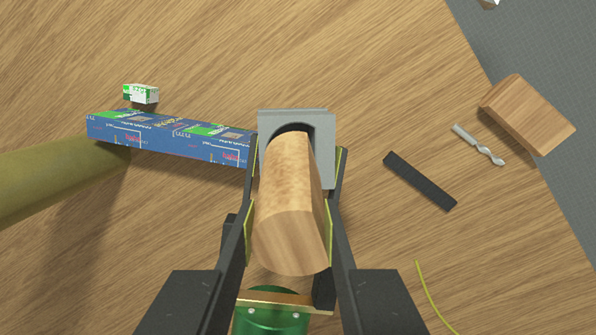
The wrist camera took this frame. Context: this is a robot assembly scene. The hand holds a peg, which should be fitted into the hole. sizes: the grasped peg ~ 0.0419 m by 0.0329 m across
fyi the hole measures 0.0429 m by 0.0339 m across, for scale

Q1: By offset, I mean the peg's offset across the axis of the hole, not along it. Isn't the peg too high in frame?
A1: No
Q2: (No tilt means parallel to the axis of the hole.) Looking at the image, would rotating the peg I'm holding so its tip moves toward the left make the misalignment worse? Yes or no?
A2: No
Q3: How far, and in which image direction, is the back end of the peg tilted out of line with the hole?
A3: 4.0° to the left
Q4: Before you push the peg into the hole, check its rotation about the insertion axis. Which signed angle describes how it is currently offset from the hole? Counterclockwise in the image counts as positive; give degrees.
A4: +16.0°
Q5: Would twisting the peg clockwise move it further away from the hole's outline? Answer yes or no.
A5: No
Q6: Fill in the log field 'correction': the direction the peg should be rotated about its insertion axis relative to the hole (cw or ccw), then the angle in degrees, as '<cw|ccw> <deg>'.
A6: cw 16.0
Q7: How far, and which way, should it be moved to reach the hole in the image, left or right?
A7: 2 mm right
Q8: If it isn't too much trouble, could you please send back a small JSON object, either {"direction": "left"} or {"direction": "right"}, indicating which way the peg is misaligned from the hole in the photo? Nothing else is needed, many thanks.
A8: {"direction": "left"}
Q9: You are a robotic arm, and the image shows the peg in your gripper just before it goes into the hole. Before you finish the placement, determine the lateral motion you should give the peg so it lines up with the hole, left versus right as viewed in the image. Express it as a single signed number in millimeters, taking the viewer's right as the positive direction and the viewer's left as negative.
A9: +2 mm
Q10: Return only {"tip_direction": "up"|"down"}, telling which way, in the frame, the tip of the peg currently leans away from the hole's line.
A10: {"tip_direction": "up"}
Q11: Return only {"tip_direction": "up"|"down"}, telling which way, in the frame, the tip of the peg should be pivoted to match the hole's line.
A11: {"tip_direction": "down"}
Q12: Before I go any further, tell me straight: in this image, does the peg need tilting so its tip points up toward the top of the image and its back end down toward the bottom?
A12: No
